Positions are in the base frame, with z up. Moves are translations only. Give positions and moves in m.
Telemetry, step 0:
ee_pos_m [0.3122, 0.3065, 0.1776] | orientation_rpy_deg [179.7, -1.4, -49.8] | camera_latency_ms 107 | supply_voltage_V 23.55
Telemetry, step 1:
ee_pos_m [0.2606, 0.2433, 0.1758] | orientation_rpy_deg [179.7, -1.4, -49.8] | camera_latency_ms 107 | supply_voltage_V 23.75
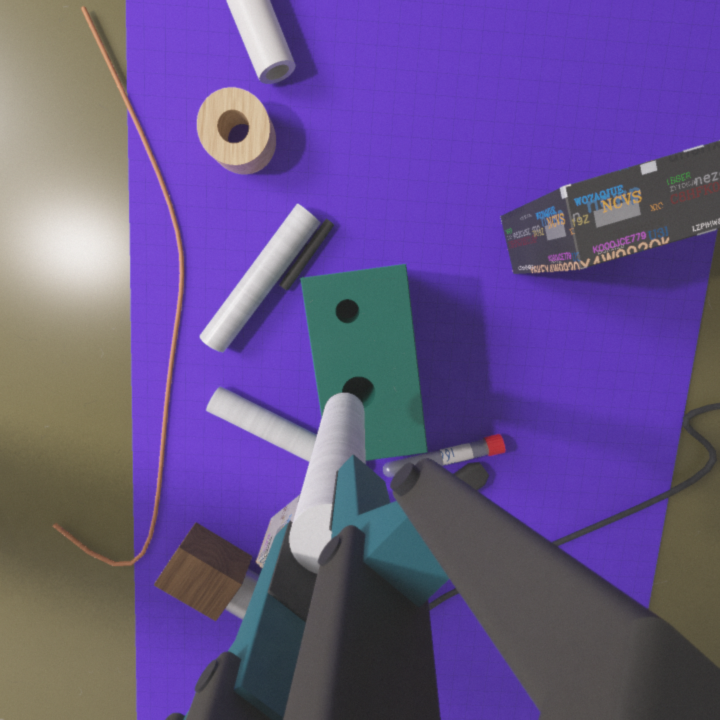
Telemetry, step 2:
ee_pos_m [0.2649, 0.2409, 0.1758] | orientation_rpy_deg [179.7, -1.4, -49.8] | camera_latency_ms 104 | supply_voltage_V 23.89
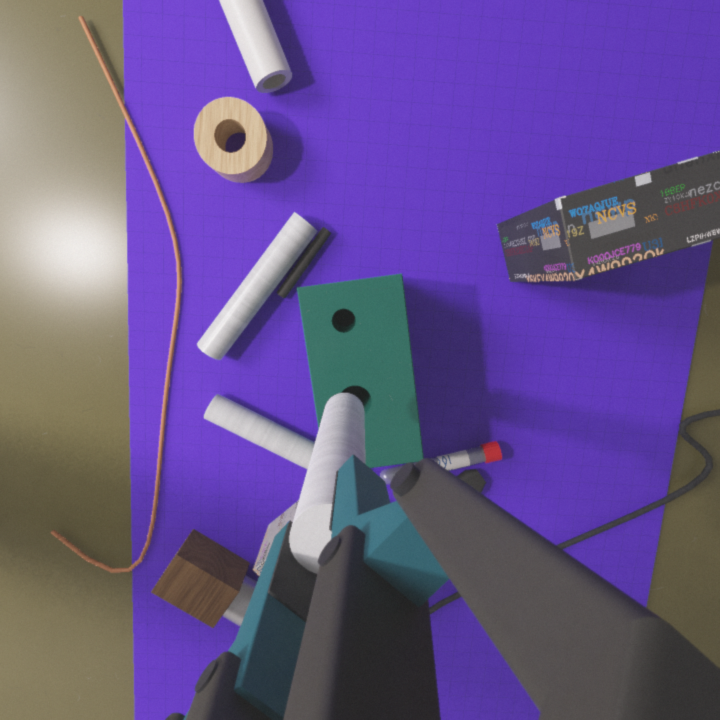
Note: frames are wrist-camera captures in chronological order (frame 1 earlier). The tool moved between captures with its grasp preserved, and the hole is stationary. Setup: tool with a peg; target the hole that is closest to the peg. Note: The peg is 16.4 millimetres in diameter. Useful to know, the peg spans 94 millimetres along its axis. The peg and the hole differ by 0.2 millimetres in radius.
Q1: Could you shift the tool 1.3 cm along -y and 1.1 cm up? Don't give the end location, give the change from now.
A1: [0.0000, -0.0130, 0.0110]
